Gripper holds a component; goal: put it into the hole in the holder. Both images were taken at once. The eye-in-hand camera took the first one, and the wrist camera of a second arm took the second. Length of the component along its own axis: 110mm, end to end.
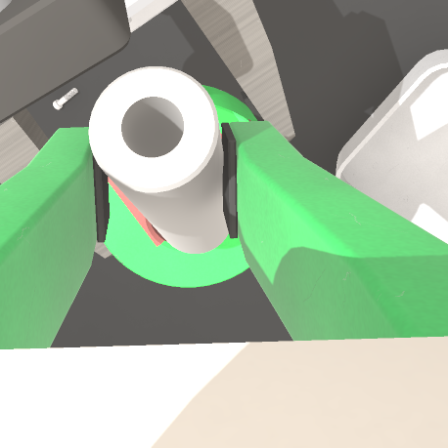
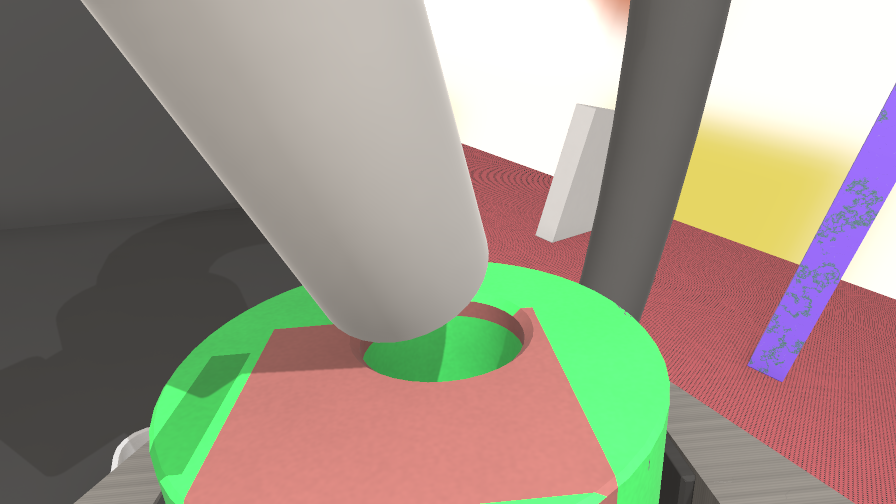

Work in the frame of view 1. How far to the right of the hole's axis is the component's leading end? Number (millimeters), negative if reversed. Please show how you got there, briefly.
Tip at [195, 215], hole at [184, 214]
Gap along the axis ≈ 11.6 mm
Pushed straight in, it lands at [193, 202]
Its miss has a component of 9.7 px to the right
Scale that way ≈ 2.93 px/mm
Offset = 9.7 / 2.93 = 3.3 mm
Final answer: 3.3
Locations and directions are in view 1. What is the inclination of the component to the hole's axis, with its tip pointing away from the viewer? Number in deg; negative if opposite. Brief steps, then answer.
Tip at [195, 215]
50 mm back along its center line: [181, 187]
If it were straight, that would be at [202, 289]
The difference has a component of 92.1 px toward the viewer
At about 3.56 px/mm, that's 92.1 / 3.56 = 25.9 mm
Its back end leans asin(25.9 / 50) = 31° that way, so its tip points away from the viewer
Final answer: 31
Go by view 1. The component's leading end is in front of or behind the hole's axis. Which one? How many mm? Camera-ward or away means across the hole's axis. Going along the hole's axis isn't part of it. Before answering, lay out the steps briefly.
View 1: tip at [195, 215], hole at [184, 214]
View 2: tip at [401, 264], hole at [441, 328]
Let g be the gap along the axis, d the offset away from view 1's camera, and s the offset to the right in view 1
s ≈ 3.3 mm
In view 1 it looks 0.7 mm out along the axis: 0.38 g + 0.93 d - 0.02 s = 0.7
In view 2 it looks 9.3 mm out along the axis: 0.88 g + 0.42 d + 0.23 s = 9.3
Solving: g = 11.6 mm, d = -3.9 mm
Final answer: In front, 3.9 mm
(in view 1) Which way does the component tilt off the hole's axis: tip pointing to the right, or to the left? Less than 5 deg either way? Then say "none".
none
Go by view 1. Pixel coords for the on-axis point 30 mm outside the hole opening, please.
[187, 252]
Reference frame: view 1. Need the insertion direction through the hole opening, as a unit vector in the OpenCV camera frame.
[0.02, -0.23, 0.97]
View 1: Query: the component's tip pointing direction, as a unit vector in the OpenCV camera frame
[0.13, 0.30, 0.94]
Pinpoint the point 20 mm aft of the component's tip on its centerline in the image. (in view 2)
[347, 154]
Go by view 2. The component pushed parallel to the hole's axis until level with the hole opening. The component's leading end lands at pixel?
[409, 337]
